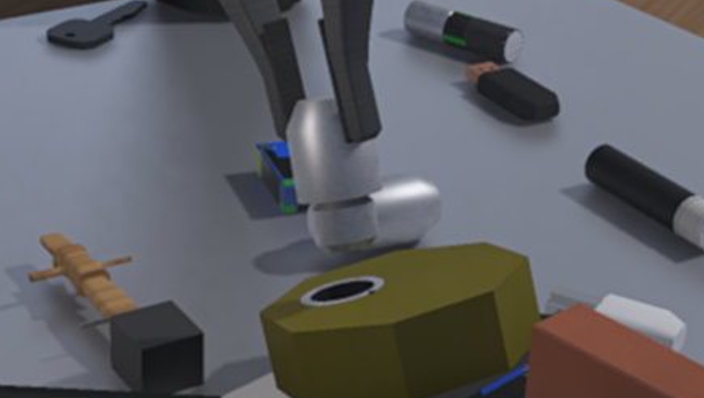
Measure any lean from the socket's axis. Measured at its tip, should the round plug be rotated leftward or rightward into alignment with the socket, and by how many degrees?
Rightward, 3.3°
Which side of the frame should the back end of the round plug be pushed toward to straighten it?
Left
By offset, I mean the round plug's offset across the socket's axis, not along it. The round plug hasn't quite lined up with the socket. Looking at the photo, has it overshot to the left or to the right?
It has overshot to the right.
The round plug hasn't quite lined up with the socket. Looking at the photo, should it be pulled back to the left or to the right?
It should be pulled back to the left.
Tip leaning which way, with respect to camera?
Toward the camera.
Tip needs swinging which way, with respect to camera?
Away from the camera.
